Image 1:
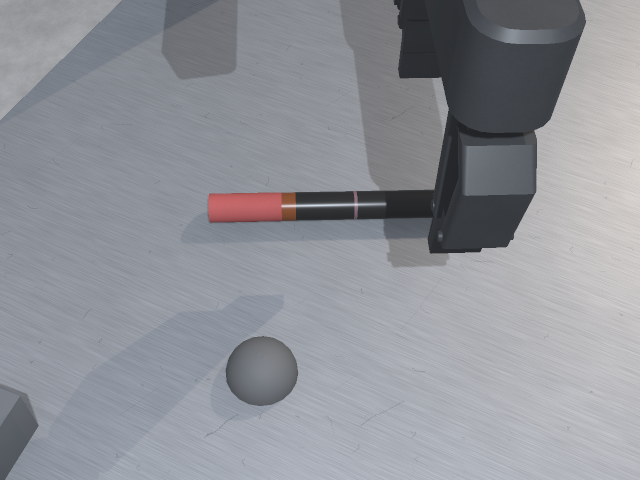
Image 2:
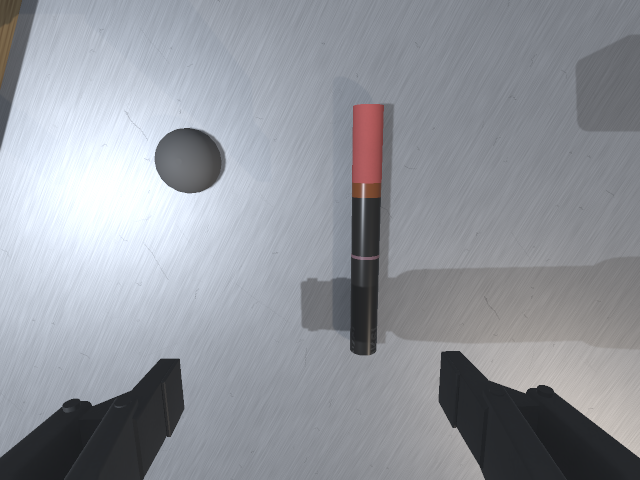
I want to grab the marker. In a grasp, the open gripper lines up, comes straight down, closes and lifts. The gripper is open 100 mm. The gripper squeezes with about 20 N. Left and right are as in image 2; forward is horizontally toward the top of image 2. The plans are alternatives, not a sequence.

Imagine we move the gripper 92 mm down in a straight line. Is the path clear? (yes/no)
no

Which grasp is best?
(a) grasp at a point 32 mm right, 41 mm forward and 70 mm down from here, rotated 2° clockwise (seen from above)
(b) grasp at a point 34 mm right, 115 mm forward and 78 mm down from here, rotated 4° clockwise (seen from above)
(b)

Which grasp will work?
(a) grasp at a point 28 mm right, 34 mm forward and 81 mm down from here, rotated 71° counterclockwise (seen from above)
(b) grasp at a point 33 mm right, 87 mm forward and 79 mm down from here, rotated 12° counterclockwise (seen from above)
(b)

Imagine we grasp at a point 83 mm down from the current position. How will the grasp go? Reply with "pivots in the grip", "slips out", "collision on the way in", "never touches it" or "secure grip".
secure grip
